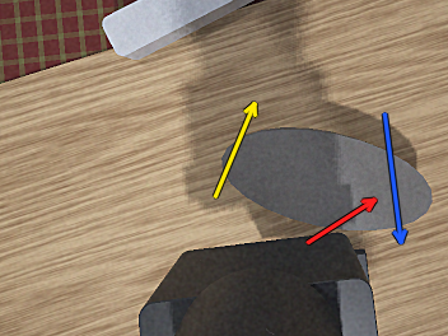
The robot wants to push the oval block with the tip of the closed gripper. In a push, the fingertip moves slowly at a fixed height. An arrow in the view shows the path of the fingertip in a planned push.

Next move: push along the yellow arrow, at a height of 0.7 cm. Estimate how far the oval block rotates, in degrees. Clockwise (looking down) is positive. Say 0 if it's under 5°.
35

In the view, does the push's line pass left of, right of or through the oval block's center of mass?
Left of it

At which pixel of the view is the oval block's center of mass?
(324, 176)

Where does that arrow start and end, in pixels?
From (215, 196) to (254, 104)
